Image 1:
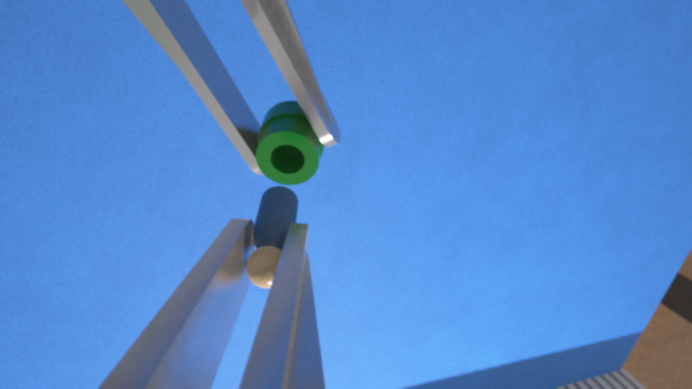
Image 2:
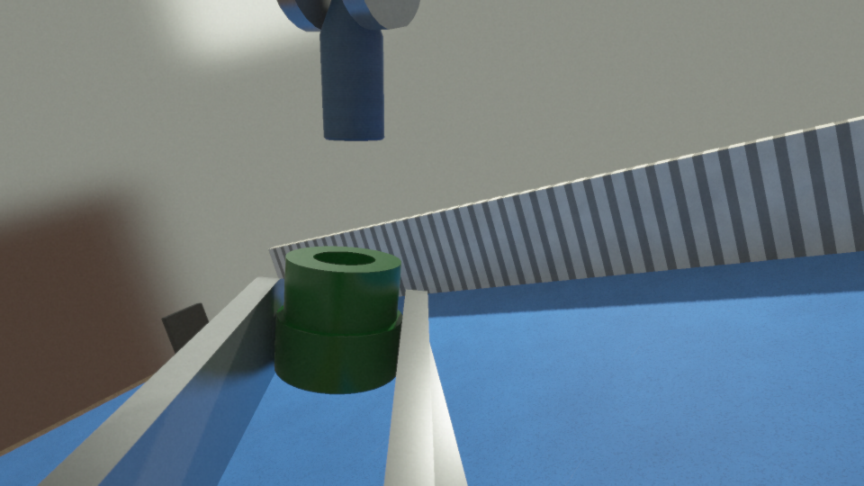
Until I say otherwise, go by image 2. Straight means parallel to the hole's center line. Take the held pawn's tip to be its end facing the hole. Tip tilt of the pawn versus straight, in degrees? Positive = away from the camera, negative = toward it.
+4°
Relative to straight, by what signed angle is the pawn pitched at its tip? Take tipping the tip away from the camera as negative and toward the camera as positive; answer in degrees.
-4°
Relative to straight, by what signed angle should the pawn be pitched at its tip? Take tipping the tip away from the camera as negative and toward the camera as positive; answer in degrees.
+4°
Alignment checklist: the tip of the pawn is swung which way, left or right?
right
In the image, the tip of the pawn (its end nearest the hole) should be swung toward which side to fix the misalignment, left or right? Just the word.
left
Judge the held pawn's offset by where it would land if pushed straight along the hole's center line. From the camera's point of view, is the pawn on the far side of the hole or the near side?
The far side
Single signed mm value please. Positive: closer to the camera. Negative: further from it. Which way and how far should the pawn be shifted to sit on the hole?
1.1
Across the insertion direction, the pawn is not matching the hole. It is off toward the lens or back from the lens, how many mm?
Back from the lens, 1.1 mm.
